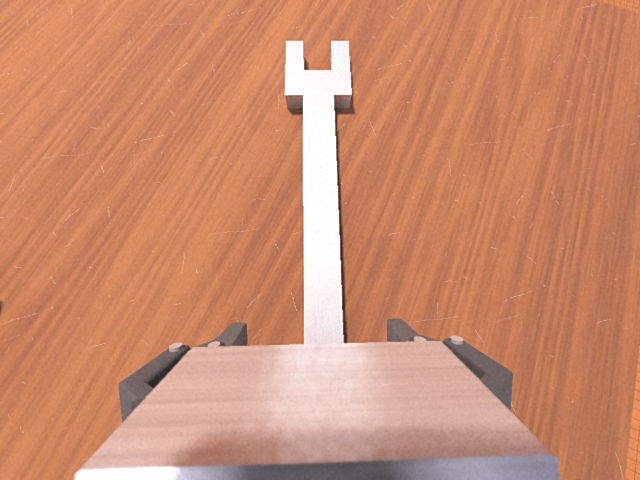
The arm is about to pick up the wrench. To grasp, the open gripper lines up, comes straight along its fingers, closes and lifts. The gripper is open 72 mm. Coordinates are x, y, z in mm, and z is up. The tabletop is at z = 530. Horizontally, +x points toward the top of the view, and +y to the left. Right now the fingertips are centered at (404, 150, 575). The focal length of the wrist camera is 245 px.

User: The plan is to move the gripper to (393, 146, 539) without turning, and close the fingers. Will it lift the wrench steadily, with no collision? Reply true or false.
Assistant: false
